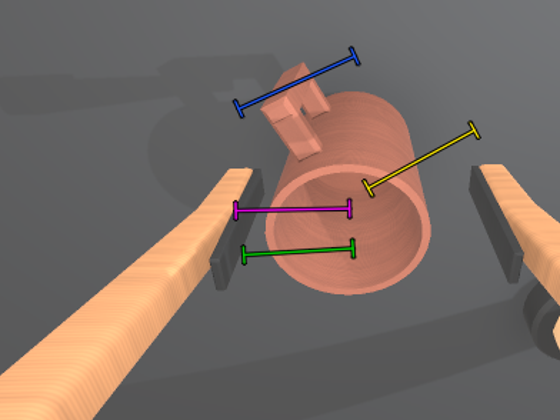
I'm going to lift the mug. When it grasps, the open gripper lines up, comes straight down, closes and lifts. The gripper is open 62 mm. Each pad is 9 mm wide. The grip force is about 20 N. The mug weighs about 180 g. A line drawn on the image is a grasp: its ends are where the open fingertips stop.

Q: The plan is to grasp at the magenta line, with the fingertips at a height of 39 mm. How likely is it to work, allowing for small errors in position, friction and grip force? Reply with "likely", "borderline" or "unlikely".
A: likely
